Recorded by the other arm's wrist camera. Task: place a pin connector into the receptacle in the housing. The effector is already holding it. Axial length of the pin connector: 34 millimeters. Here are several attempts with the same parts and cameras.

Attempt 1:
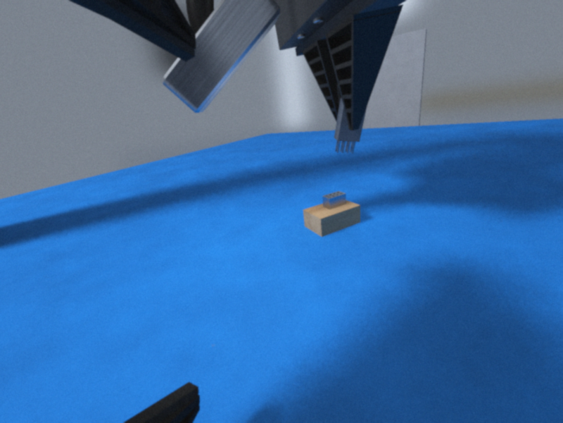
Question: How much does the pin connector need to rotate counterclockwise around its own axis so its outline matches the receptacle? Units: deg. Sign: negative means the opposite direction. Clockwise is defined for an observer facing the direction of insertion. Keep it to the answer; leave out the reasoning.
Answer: +21
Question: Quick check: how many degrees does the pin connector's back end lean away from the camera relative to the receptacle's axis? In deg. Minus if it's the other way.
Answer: -4

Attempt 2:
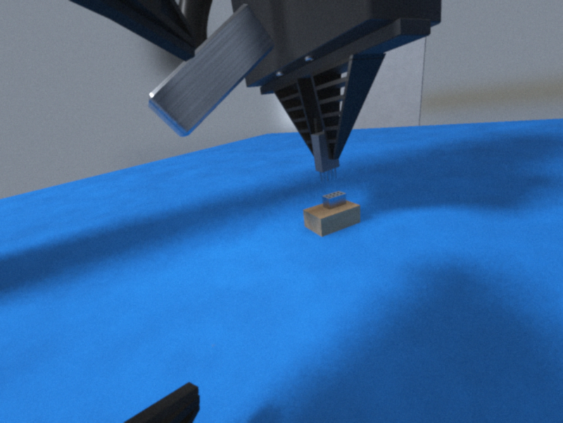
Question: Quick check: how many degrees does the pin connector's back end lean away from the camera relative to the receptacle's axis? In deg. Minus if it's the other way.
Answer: -3

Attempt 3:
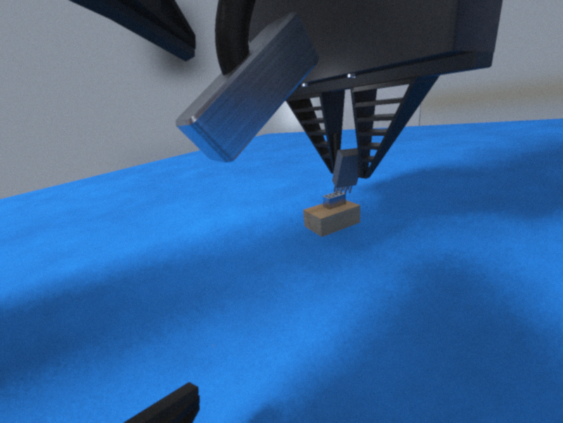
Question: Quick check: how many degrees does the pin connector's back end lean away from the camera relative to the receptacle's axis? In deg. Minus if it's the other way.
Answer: -22

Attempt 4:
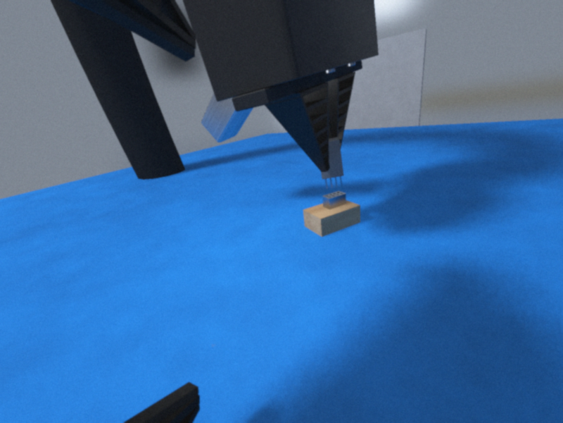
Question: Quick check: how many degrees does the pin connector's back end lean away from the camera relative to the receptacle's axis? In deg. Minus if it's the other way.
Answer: -4

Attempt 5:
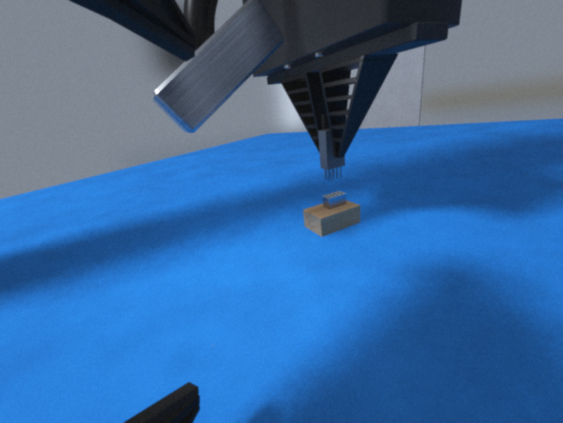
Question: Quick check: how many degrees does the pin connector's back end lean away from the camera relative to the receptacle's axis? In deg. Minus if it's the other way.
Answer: 0
